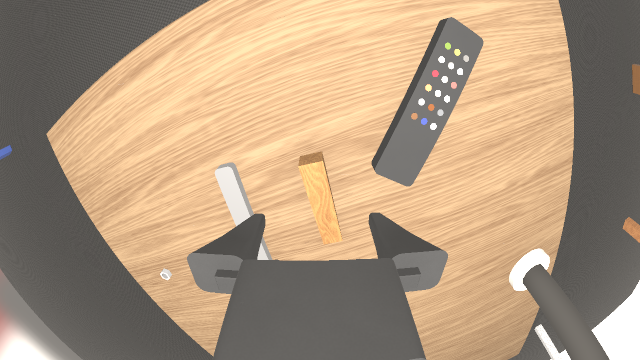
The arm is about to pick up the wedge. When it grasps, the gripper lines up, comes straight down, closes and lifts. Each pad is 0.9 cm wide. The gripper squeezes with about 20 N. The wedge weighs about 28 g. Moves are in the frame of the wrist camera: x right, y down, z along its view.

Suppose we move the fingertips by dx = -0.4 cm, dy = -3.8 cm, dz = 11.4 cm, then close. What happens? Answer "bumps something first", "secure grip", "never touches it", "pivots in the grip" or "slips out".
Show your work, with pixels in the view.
Open fingertips: (283, 167) and (345, 166)
Their height above the table: 0.9 cm
Way in: clear.
The fingers overlap it by 1.9 cm from their tips.
Width at the pads: 2.5 cm
Once gripped, the pads press on it about 10° from head-on.
Weight: about 28 g
Center of mass: (320, 193), 3.1 cm horizontally from the middle of where it's gripped
The pads can hold that.
Answer: secure grip

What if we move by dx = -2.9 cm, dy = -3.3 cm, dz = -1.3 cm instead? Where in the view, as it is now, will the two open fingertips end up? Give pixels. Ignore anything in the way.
(213, 166) and (322, 164)

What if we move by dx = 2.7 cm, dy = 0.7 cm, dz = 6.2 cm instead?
(311, 217) and (385, 215)

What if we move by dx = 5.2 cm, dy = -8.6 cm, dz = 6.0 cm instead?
(340, 109) and (411, 111)

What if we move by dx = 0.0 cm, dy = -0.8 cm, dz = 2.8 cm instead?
(272, 202) and (362, 202)

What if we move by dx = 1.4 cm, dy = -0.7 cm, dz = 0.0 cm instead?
(287, 208) and (390, 207)

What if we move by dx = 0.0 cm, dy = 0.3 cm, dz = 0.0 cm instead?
(265, 224) and (368, 223)

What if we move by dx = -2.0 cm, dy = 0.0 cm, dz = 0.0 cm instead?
(234, 218) and (336, 218)

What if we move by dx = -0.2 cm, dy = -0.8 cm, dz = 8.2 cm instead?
(281, 197) and (351, 196)
